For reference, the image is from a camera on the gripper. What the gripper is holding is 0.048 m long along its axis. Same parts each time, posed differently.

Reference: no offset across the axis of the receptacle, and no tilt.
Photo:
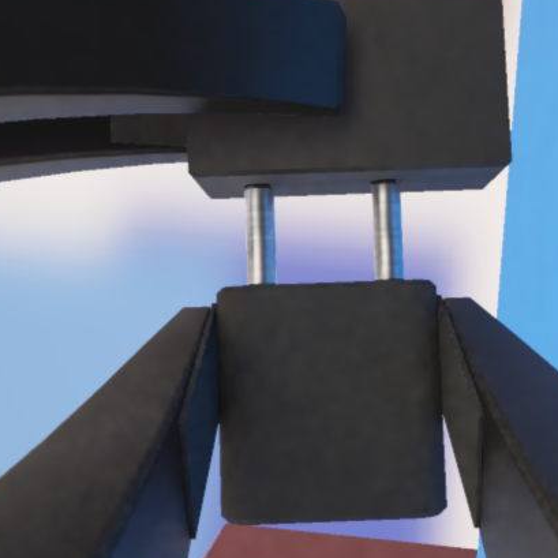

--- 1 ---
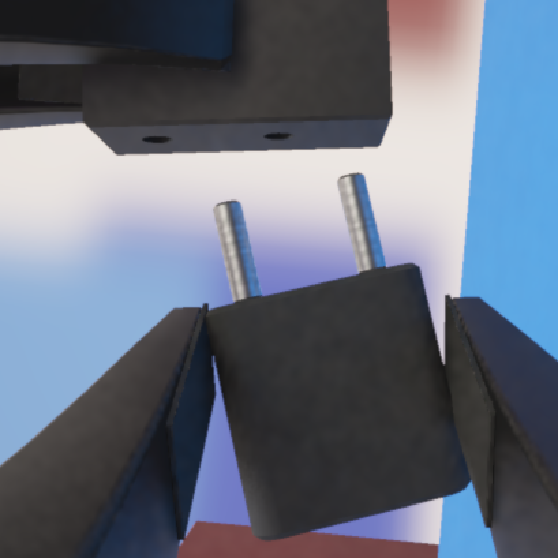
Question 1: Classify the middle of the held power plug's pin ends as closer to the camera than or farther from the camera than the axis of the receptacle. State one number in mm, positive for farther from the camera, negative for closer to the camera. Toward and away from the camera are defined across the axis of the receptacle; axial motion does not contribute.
-6.5
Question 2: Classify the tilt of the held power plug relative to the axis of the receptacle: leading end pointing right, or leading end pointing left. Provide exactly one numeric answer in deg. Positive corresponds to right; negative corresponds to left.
-11
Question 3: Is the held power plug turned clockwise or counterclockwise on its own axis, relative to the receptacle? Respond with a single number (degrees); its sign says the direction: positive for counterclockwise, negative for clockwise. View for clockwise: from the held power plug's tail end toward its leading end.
-2
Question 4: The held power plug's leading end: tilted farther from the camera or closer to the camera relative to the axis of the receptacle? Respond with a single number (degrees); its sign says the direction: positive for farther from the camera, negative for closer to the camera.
0
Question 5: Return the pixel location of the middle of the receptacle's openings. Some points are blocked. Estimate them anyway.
(218,138)

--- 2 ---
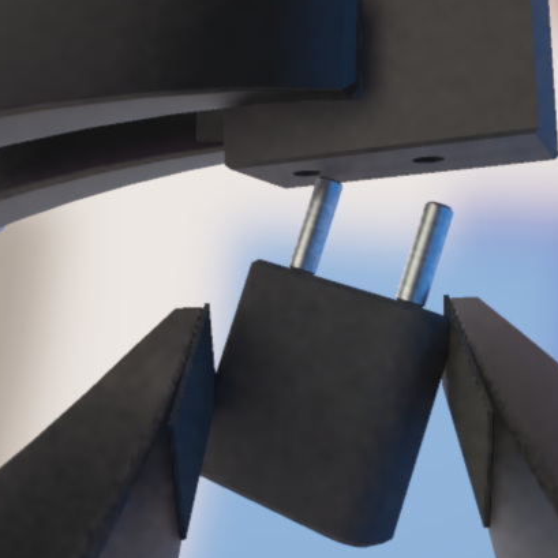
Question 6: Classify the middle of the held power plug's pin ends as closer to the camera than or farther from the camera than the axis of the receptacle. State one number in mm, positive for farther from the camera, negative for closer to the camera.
1.0
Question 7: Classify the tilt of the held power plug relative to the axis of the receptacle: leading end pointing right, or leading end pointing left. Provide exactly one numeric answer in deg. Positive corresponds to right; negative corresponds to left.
20
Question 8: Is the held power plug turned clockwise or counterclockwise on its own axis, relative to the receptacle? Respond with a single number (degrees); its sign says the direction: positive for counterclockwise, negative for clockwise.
7
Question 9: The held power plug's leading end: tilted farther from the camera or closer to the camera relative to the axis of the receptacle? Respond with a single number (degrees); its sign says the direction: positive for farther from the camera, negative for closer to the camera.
-1
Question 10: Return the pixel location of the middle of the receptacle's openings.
(366,166)
